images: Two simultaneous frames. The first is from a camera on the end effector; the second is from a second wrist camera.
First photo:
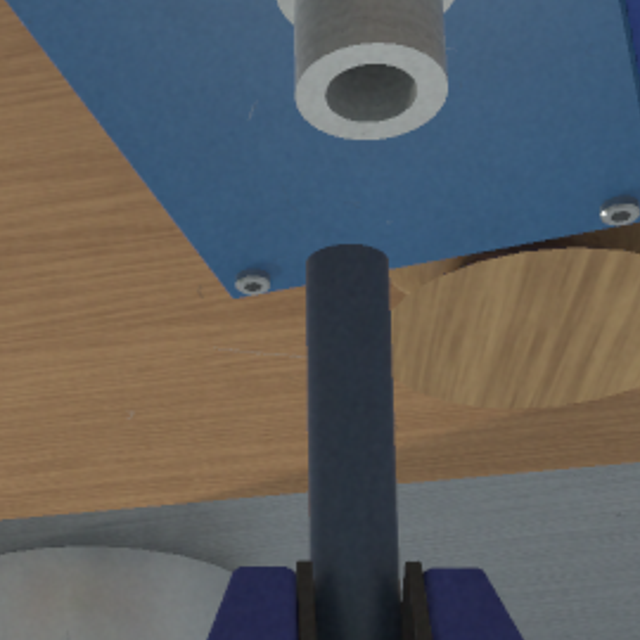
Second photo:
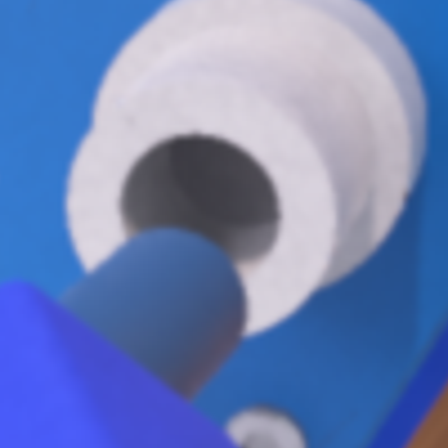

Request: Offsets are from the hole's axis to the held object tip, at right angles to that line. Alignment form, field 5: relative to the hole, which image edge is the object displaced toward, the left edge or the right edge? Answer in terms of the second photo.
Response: Right edge
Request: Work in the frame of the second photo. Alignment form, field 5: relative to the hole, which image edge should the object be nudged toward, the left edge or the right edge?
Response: Left edge
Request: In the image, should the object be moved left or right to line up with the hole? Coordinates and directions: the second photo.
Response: Left
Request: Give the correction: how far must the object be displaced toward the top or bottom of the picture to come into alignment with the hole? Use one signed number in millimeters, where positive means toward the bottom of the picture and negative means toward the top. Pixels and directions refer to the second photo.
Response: +1 mm
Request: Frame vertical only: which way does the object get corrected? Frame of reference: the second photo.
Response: Toward the bottom
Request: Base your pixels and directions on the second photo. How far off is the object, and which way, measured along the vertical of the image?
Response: 1 mm toward the top
